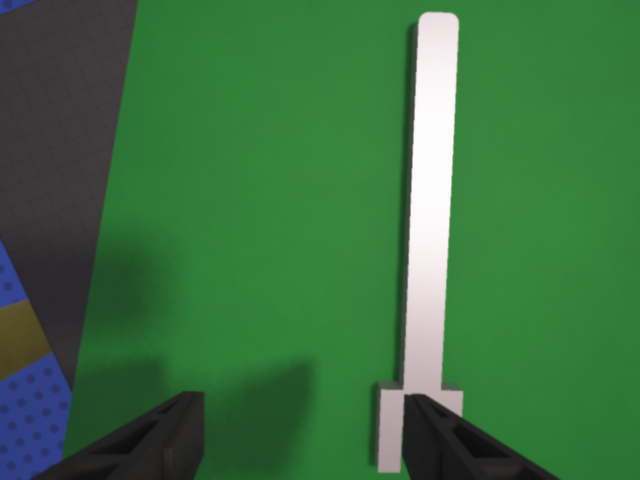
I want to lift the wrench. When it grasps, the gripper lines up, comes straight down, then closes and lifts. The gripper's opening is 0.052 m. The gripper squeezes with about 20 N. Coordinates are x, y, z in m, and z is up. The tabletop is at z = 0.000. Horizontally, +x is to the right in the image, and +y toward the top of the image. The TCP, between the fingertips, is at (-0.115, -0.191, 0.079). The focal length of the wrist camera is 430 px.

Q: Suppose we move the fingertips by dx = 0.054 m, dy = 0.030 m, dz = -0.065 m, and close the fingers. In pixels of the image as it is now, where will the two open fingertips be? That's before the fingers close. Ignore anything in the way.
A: (375, 271) and (500, 273)

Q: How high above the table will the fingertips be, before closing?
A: 0.013 m

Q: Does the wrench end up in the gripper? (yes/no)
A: no
